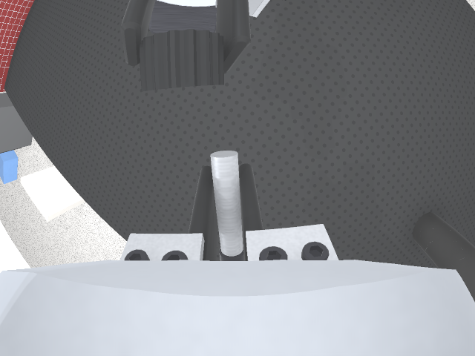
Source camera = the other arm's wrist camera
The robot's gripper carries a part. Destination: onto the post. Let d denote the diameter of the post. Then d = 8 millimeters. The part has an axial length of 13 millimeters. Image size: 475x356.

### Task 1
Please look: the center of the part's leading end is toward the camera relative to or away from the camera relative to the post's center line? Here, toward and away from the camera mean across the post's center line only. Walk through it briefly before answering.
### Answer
Leading end at (182, 87), post at (224, 153)
Gap along the axis ≈ 20.2 mm
Pushed straight on, it lands at (190, 159)
Its miss has a component of 1.8 px toward the camera
Scale that way ≈ 0.87 px/mm
Offset = 1.8 / 0.87 = 2.1 mm
Answer: Toward
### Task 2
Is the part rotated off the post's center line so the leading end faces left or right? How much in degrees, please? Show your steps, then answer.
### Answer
Leading end at (182, 87)
10 mm back along its center line: (181, 50)
If it were straight, that would be at (180, 51)
The difference has a component of 1.3 px right
At about 3.77 px/mm, that's 1.3 / 3.77 = 0.3 mm
Its rear end leans asin(0.3 / 10) = 2° that way, so its leading end points left
Answer: 2° left
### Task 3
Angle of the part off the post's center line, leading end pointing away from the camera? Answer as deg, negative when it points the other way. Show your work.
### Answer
Leading end at (182, 87)
10 mm back along its center line: (181, 50)
If it were straight, that would be at (180, 51)
The difference has a component of 0.7 px toward the camera
At about 0.92 px/mm, that's 0.7 / 0.92 = 0.8 mm
Its rear end leans asin(0.8 / 10) = 5° that way, so its leading end points away from the camera
Answer: +5
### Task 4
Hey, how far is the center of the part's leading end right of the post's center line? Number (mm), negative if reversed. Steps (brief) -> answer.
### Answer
Leading end at (182, 87), post at (224, 153)
Gap along the axis ≈ 20.2 mm
Pushed straight on, it lands at (190, 159)
Its miss has a component of 34.4 px left
Scale that way ≈ 3.48 px/mm
Offset = 34.4 / 3.48 = 9.9 mm
Answer: -9.9
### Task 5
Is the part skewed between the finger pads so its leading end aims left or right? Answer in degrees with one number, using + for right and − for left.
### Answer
+9
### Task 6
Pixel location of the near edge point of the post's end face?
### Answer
(225, 157)
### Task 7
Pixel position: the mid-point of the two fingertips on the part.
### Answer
(182, 52)
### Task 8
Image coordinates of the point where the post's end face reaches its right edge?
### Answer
(237, 152)
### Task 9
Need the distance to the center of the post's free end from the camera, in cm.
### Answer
6.3 cm
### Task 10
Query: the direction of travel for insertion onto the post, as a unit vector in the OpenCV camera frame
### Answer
[0.06, 0.93, 0.36]
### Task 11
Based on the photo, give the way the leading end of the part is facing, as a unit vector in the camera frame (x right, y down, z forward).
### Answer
[0.01, 0.90, 0.43]
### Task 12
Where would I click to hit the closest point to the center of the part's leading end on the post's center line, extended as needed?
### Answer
(219, 84)
